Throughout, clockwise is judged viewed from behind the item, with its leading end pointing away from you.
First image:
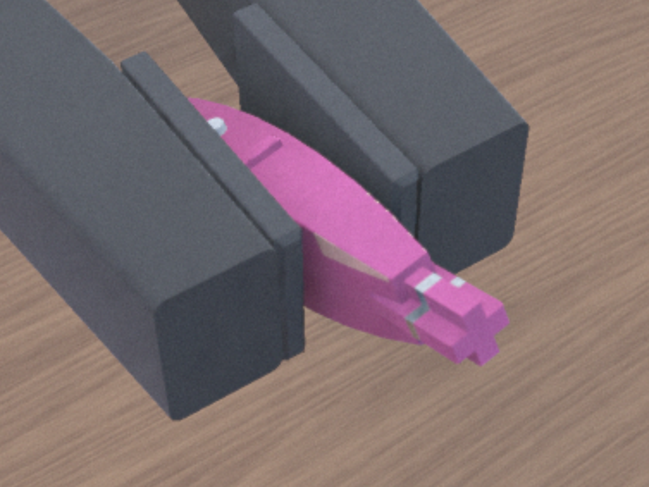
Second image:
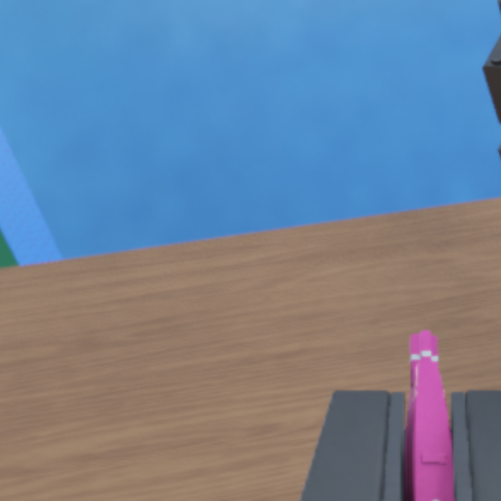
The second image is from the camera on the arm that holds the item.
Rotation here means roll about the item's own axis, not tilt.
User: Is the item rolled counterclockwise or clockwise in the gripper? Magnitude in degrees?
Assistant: Clockwise, 10°
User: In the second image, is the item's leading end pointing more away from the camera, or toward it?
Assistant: Away
